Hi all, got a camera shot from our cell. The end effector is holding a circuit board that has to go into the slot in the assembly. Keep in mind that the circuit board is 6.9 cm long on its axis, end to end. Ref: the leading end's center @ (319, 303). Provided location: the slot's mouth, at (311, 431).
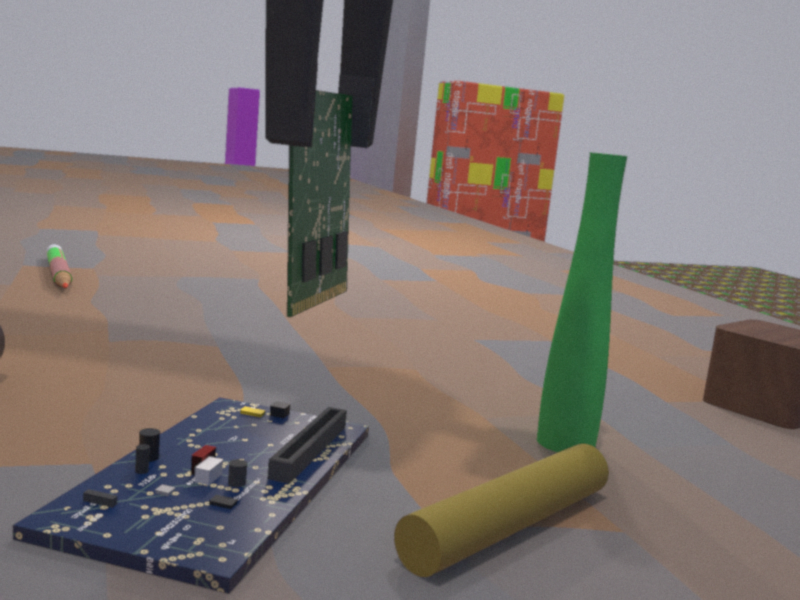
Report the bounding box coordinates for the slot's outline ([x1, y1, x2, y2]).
[277, 408, 340, 459]
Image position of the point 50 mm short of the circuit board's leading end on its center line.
(322, 152)
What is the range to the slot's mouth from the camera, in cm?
28.2 cm
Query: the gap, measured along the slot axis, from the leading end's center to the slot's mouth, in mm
42.7 mm
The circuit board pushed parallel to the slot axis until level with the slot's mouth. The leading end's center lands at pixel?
(309, 423)
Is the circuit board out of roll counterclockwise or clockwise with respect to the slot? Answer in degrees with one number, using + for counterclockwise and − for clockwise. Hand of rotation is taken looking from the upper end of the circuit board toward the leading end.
-3
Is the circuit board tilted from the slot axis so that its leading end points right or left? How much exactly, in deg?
right, 3°
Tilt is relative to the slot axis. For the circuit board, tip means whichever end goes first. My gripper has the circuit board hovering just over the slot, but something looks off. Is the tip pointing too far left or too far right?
Too far right.
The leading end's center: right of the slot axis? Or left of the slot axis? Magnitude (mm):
left, 0.8 mm
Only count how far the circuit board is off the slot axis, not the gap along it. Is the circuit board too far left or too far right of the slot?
left
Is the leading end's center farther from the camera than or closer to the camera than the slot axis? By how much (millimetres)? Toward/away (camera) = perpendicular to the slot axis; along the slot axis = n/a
farther, 7.9 mm
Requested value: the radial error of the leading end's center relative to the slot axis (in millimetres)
8.0 mm
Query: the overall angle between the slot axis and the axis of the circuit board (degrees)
3°
